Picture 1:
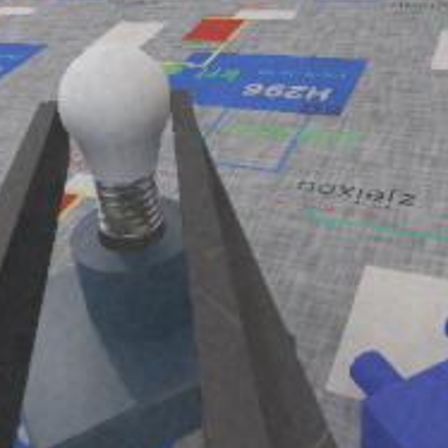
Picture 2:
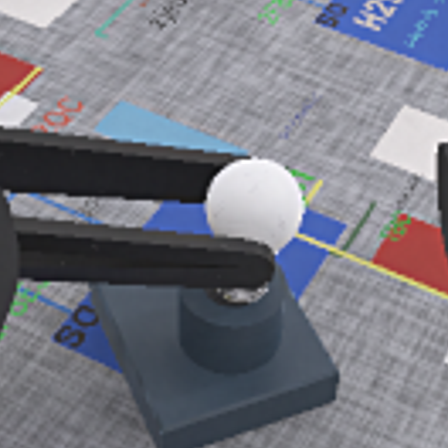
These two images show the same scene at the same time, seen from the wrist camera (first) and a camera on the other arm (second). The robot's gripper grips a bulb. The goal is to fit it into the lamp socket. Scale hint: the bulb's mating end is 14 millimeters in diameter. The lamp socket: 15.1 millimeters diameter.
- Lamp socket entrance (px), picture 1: [131, 230]
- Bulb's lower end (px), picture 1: [131, 223]
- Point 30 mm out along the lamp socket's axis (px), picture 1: [106, 107]
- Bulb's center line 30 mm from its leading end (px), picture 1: [114, 95]
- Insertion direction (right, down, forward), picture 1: [0.15, 0.85, 0.51]
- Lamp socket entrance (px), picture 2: [233, 284]
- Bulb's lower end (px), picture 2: [240, 282]
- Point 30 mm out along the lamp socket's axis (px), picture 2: [238, 199]
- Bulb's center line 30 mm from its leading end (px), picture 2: [255, 203]
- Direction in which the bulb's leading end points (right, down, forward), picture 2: [-0.15, 0.60, 0.78]
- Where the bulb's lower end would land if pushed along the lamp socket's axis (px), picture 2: [239, 284]
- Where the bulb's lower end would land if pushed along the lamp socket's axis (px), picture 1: [131, 225]
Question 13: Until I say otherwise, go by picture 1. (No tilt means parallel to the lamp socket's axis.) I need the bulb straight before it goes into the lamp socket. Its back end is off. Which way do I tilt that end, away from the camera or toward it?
Toward the camera.
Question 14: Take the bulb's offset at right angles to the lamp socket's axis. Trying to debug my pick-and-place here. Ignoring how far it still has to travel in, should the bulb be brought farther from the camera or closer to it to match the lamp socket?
Closer
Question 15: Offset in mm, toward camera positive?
-1.7 mm
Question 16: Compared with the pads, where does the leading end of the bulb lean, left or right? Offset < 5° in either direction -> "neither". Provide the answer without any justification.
neither
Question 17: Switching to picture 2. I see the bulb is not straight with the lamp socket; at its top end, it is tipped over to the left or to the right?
It is tipped to the right.
